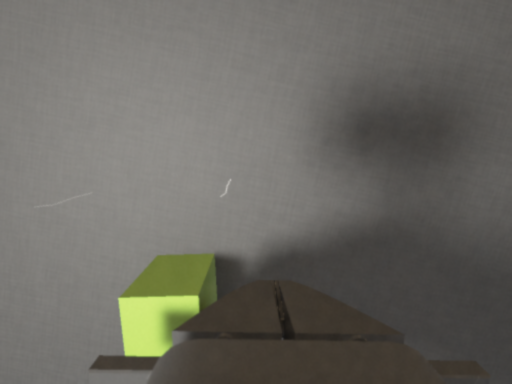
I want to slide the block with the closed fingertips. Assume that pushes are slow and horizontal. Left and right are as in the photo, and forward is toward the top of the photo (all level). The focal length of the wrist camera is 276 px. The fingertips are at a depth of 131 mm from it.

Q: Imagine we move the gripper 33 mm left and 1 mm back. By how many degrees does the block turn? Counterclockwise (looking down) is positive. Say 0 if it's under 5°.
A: 0
